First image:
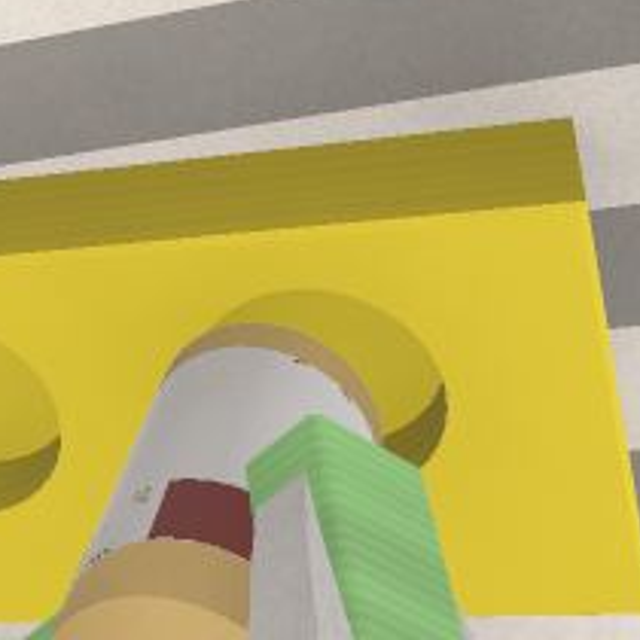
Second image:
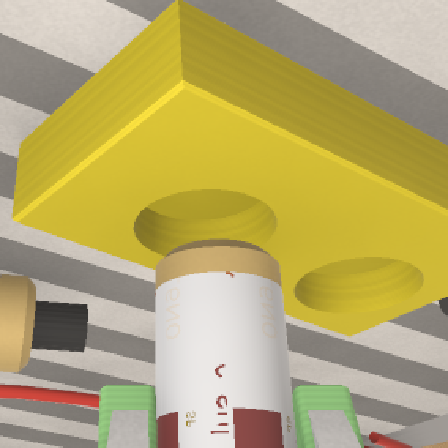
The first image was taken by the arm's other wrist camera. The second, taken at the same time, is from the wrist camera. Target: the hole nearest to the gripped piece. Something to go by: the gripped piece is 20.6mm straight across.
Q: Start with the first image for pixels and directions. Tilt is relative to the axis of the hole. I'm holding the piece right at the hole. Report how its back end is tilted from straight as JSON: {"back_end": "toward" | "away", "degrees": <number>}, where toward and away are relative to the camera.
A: {"back_end": "toward", "degrees": 5}
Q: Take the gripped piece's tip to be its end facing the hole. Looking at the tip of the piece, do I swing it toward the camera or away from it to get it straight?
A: Toward
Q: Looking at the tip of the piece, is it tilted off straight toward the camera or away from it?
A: Away
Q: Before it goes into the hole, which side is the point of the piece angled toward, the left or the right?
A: It's angled toward the right.
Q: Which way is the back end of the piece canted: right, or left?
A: It's canted left.
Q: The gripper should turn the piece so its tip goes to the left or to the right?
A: So the tip goes to the left.
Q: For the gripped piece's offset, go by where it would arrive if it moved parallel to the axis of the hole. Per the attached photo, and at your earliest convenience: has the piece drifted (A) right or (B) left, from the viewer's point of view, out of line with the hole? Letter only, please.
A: B
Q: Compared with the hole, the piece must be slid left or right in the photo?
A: Right
